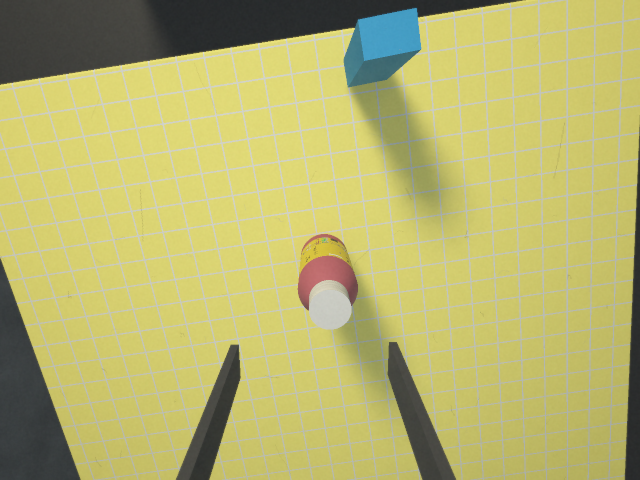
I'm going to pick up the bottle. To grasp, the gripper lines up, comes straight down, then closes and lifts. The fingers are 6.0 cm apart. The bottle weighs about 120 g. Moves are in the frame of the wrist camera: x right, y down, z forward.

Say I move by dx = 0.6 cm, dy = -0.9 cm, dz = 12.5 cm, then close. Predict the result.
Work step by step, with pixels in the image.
Open fingertips: (284, 295) and (366, 293)
Their height above the table: 9.5 cm
Way in: clear.
The fingers overlap it by 3.0 cm from their tips.
Width at the pads: 3.6 cm
Once gripped, the pads press on it about 25° from head-on.
Weight: about 120 g
Center of mass: (326, 275), 0.1 cm horizontally from the middle of where it's gripped
The pads can hold that.
Answer: It's held firmly, and lifts cleanly.
